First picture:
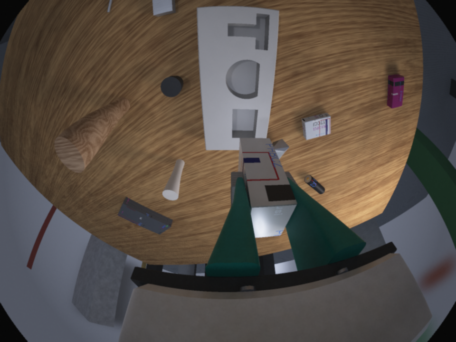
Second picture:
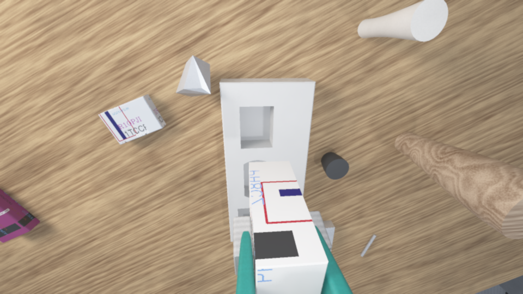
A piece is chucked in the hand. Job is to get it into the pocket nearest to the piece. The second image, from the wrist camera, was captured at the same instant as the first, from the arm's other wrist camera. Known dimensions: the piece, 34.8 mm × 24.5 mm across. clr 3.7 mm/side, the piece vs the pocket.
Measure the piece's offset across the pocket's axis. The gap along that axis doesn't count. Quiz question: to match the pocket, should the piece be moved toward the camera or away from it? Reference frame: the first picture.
Away from it

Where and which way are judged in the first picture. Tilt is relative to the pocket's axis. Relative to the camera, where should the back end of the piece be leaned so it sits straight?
Away from the camera

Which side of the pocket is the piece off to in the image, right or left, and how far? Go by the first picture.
Right, 2.4 mm

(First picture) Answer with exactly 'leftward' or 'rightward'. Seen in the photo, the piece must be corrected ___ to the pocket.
leftward

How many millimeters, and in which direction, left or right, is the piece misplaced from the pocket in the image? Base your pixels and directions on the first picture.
2.4 mm, right

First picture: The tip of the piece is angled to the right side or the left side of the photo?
It is angled to the left side.

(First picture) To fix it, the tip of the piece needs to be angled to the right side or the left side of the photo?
It needs to be angled to the right side.

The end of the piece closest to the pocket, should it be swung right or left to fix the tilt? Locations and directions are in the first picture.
It should be swung right.
